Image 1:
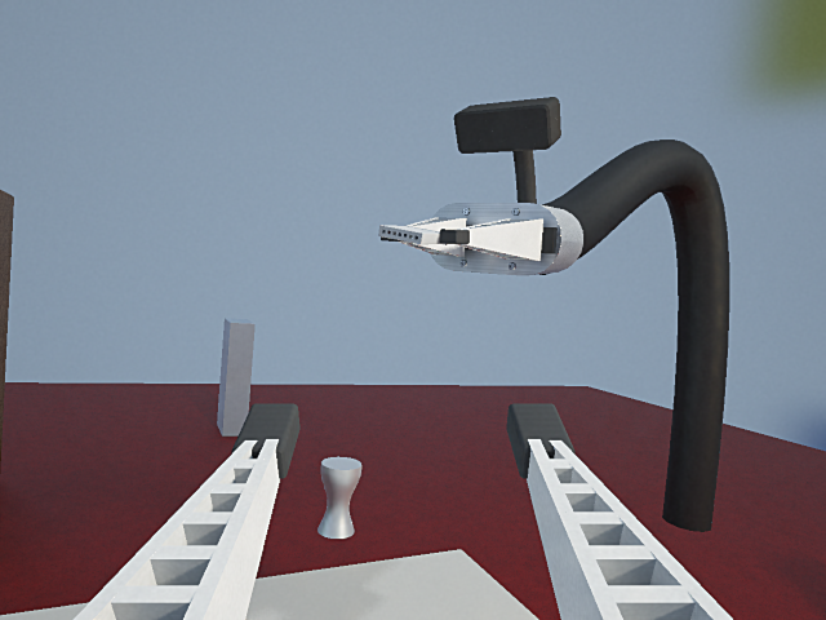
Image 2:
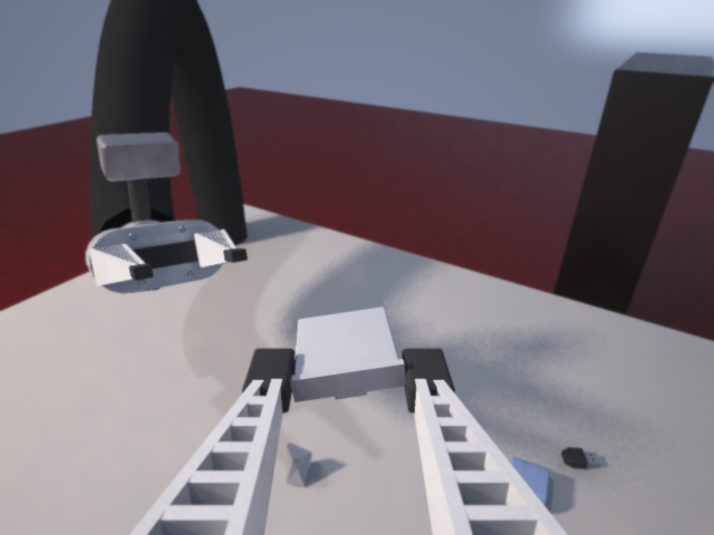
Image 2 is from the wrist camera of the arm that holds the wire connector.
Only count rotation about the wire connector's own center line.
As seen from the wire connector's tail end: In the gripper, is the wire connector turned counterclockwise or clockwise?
counterclockwise
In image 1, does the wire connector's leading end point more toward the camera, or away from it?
toward
